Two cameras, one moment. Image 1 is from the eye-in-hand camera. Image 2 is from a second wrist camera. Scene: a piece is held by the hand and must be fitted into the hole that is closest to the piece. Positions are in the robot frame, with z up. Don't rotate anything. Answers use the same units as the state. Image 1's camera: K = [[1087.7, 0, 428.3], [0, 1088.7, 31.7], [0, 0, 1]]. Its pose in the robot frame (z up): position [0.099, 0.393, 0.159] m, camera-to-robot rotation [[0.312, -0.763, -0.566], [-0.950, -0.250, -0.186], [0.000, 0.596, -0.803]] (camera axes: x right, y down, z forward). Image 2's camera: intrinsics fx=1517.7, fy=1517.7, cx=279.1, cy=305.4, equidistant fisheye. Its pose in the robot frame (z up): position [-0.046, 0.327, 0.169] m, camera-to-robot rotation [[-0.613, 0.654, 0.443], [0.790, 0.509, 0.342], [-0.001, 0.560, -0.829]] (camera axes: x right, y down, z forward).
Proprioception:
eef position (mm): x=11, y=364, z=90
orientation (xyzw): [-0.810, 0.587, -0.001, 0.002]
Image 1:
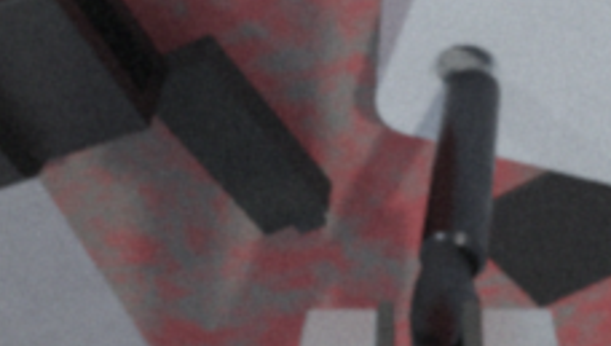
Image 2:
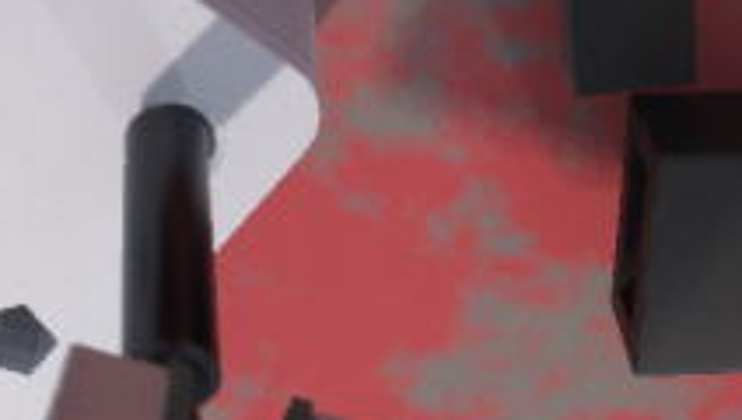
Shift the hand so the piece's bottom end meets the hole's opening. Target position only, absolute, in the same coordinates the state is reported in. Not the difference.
x=12, y=366, z=88
